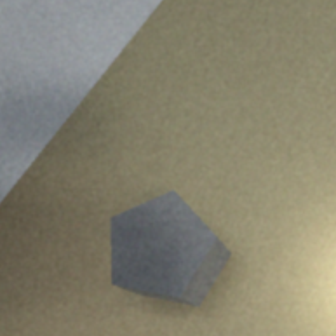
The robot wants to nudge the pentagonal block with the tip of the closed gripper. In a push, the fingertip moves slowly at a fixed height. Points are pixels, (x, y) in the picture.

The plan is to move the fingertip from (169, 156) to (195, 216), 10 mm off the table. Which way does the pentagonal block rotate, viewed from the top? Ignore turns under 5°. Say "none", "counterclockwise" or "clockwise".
clockwise
